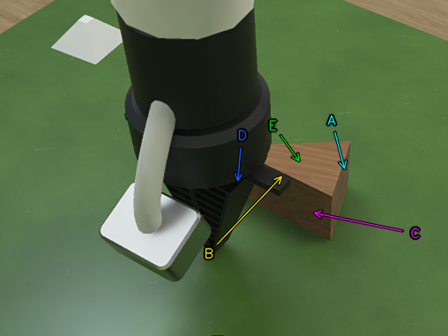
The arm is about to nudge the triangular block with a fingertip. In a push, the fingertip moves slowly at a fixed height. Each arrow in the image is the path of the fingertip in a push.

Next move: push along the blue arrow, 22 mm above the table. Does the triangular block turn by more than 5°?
Yes.
